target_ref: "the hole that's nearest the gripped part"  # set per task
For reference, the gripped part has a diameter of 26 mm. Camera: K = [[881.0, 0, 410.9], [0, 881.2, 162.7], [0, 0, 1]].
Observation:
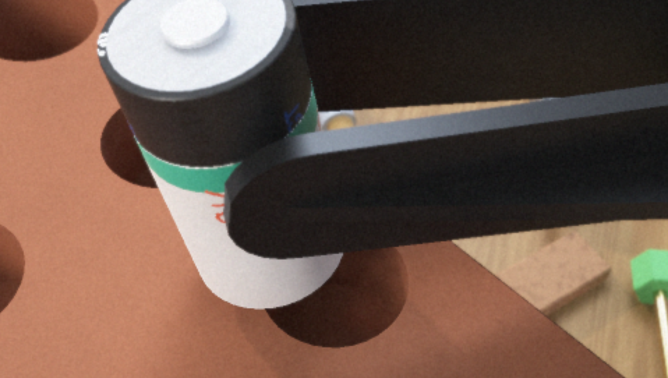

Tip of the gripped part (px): (271, 244)
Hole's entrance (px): (334, 280)
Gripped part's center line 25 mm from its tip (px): (239, 151)
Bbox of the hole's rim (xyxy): [259, 221, 408, 347]
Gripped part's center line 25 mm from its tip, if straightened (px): (263, 150)
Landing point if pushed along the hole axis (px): (273, 264)
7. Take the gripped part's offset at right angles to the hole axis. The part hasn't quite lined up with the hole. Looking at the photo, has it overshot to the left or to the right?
It has overshot to the left.
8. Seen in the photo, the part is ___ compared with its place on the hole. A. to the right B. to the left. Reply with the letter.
B
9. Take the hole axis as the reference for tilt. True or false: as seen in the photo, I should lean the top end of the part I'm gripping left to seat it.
False
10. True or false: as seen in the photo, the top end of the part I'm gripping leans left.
True
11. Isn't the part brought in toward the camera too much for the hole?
No
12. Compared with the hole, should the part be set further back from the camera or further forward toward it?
Further forward
